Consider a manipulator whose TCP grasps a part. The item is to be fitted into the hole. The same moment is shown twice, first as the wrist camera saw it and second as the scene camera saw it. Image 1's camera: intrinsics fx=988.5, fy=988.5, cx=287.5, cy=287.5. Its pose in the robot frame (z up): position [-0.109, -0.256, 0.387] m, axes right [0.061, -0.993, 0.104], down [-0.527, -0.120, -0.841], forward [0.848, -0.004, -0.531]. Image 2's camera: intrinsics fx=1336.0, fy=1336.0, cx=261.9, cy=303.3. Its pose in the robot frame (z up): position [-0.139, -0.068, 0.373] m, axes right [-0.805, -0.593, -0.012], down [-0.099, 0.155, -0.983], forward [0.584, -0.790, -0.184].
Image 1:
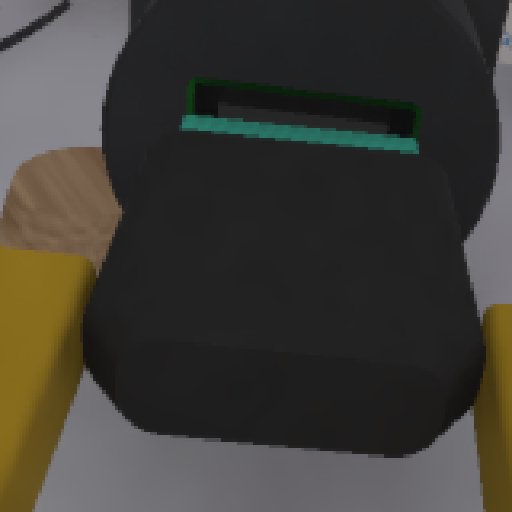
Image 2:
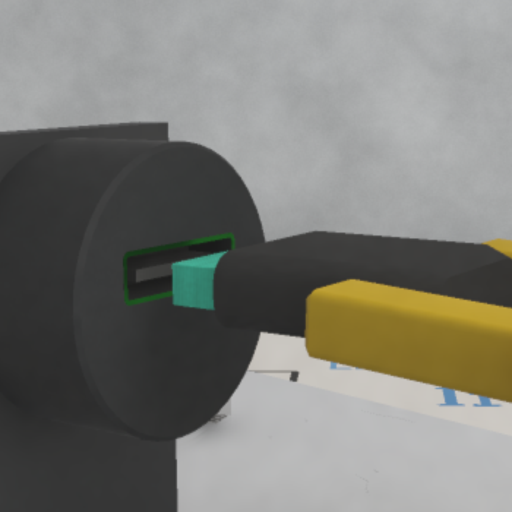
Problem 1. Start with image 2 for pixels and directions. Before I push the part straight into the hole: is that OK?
Yes. It's lined up and straight, so guide it straight in.
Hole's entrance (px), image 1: [302, 123]
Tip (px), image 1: [297, 152]
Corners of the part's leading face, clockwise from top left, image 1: [184, 113], [416, 137], [407, 189], [182, 165]
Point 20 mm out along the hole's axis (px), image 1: [294, 187]
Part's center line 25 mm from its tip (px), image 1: [291, 248]
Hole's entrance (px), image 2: [181, 267]
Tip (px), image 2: [223, 271]
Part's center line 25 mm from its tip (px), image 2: [340, 283]
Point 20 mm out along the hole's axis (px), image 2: [269, 277]
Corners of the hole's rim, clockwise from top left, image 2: [126, 256], [231, 237], [232, 277], [127, 300]
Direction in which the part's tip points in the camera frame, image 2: [-0.82, -0.10, 0.57]
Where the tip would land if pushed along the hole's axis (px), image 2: [181, 267]
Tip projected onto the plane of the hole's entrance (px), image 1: [301, 122]
